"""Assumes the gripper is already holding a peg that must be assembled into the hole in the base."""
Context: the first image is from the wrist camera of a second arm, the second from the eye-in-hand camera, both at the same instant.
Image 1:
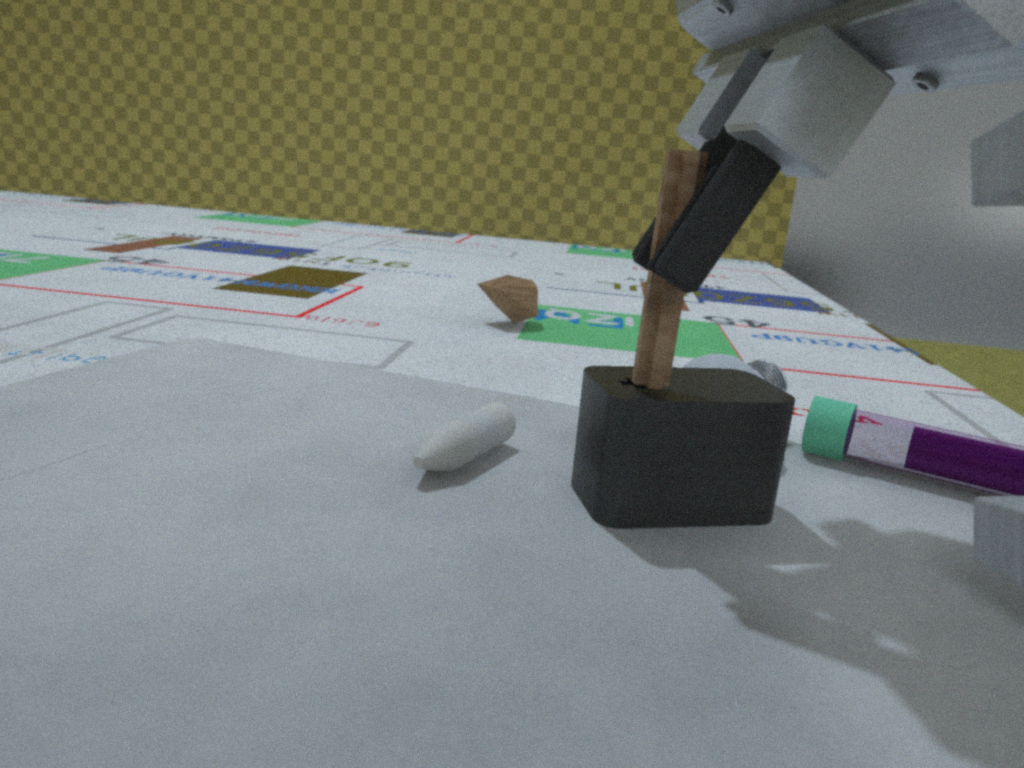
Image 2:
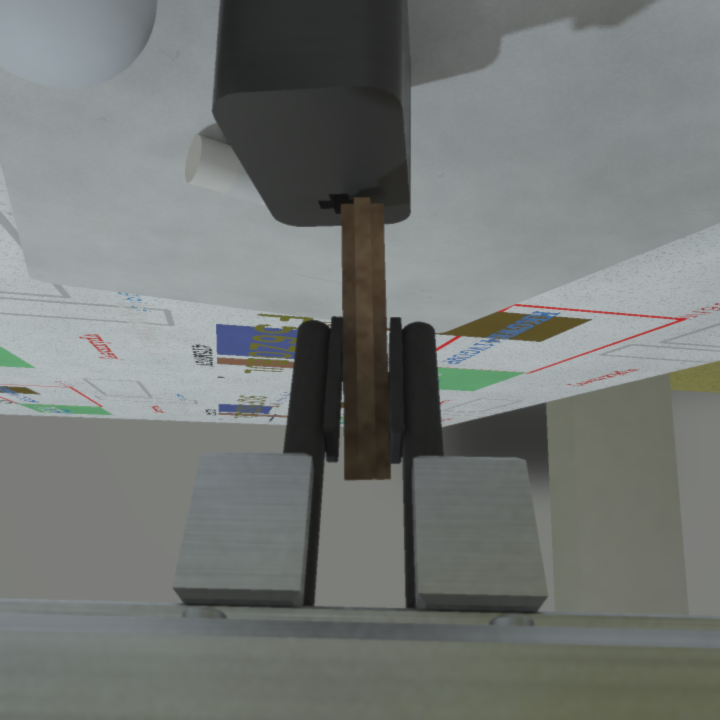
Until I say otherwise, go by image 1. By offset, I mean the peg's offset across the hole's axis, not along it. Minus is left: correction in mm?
-3 mm
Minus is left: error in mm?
3 mm
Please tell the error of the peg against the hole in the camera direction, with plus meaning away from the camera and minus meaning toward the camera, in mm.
-4 mm
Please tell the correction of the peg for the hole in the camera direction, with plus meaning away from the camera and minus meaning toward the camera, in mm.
+4 mm
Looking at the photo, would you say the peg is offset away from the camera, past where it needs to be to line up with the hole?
No
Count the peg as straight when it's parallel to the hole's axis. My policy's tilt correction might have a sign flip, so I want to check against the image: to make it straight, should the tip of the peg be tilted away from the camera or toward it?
The tip should be tilted toward the camera.
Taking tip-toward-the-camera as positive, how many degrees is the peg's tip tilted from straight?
-2 degrees
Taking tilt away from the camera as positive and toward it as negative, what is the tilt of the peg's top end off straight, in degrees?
-2°
